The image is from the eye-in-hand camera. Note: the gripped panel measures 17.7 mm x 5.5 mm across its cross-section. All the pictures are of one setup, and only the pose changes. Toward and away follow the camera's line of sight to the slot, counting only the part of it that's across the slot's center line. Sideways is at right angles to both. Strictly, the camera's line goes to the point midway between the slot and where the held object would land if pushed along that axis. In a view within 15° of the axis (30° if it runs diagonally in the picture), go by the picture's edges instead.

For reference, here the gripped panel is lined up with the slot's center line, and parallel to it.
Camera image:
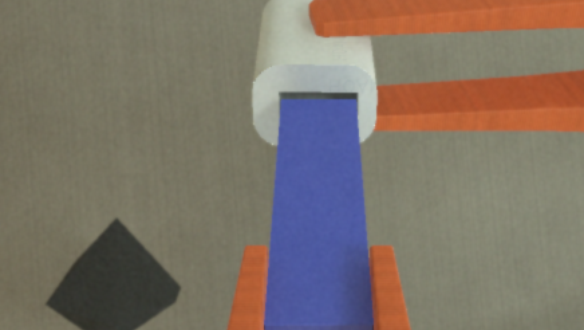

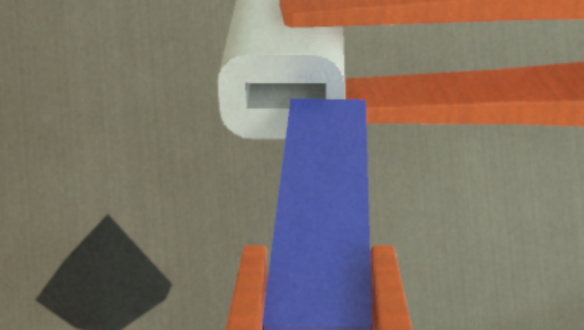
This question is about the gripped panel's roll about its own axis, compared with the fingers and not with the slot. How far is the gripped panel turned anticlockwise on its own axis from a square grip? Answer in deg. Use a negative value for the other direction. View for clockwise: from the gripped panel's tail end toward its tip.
0
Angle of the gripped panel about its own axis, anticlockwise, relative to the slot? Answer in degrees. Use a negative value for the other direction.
0
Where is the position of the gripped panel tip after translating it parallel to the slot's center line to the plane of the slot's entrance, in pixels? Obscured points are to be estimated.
[328, 107]
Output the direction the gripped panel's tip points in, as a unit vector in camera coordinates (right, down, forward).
[0.02, -0.57, 0.82]

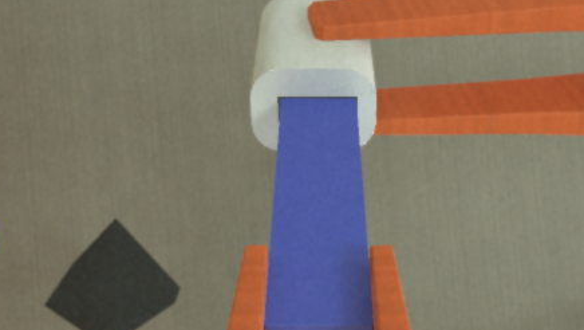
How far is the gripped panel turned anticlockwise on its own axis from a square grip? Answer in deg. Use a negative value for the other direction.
0
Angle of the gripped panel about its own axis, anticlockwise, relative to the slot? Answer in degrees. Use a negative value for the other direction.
0
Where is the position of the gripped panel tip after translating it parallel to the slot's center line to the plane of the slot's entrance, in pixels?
[318, 108]
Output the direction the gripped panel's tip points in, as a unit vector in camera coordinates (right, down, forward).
[-0.01, -0.57, 0.82]

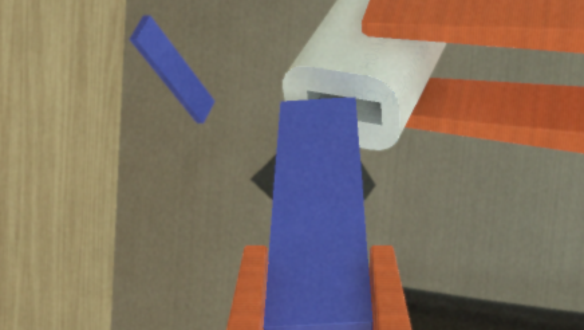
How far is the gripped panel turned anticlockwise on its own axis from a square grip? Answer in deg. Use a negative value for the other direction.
4
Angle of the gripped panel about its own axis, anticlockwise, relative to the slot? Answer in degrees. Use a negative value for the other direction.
0
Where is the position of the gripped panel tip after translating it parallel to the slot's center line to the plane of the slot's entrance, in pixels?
[325, 98]
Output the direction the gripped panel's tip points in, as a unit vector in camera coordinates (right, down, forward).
[-0.01, -0.57, 0.82]

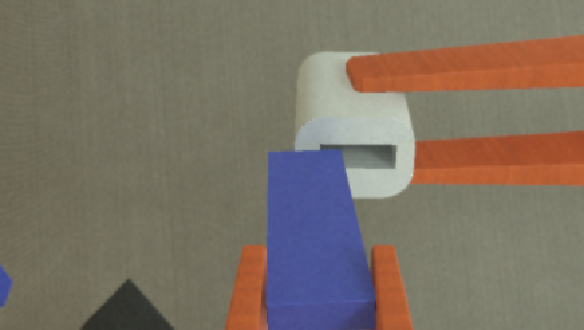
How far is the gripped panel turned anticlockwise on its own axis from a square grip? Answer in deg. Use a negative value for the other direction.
1
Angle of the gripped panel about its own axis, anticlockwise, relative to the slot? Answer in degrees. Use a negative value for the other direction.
2
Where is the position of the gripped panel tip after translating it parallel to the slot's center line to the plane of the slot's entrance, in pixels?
[304, 156]
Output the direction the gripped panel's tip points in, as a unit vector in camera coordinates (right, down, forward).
[-0.06, -0.37, 0.93]

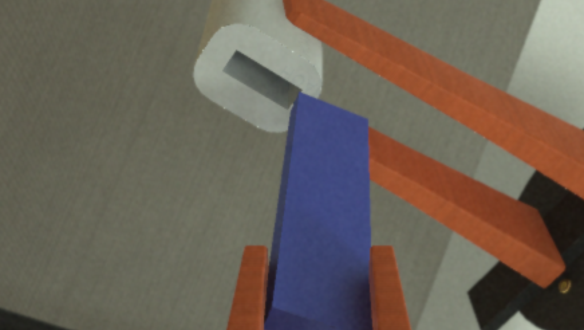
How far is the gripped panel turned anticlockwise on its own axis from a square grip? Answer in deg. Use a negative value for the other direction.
-23
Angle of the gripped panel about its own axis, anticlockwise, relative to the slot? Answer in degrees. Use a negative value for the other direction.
11
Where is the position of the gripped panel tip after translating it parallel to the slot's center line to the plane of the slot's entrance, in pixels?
[328, 97]
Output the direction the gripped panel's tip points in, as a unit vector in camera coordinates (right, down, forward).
[0.03, -0.55, 0.83]

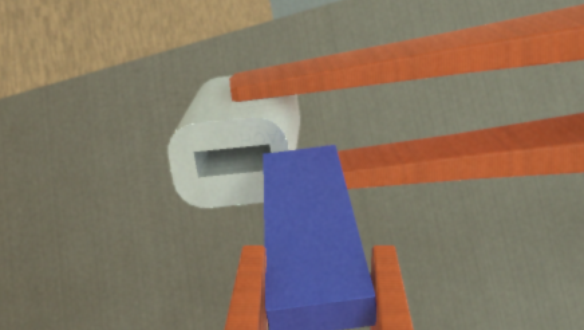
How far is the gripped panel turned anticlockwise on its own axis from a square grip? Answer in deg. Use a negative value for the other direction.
6
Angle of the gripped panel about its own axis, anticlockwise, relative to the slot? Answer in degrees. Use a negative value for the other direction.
0
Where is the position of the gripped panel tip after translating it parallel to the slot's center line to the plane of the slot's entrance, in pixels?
[300, 158]
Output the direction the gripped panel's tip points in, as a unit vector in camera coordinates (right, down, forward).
[-0.08, -0.38, 0.92]

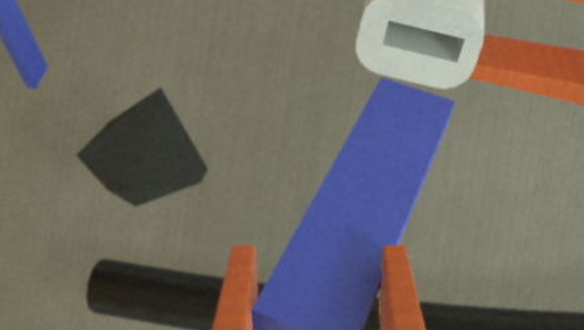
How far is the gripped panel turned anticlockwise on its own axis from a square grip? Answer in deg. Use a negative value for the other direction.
-9
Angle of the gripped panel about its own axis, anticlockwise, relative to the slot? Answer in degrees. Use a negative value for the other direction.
2
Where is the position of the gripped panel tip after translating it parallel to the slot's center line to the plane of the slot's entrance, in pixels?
[419, 59]
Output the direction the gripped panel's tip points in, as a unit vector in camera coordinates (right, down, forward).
[0.32, -0.60, 0.73]
